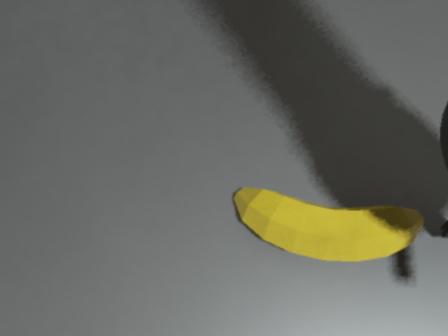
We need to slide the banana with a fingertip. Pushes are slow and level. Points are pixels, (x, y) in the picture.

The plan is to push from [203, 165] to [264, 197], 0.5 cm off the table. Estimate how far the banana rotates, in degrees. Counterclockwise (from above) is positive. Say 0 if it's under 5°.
0
